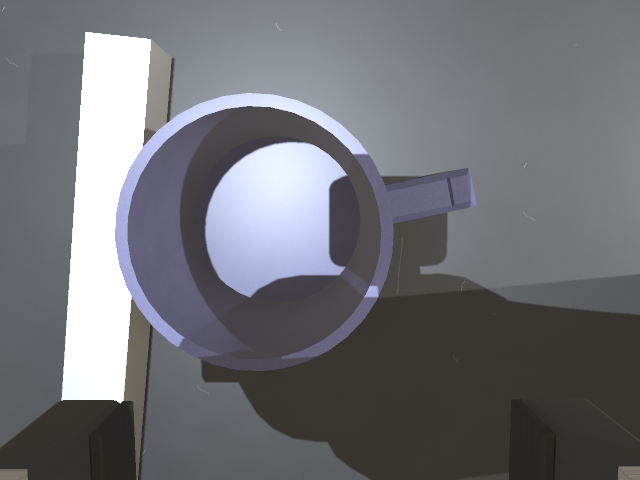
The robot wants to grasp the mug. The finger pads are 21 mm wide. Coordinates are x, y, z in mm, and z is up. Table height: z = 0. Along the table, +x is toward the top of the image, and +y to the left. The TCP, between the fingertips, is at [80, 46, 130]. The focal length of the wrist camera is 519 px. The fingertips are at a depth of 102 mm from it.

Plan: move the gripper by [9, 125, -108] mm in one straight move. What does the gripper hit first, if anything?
The mug

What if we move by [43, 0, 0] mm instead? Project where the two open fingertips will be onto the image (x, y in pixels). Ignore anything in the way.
[128, 234] and [516, 232]

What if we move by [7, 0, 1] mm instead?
[132, 420] and [512, 419]
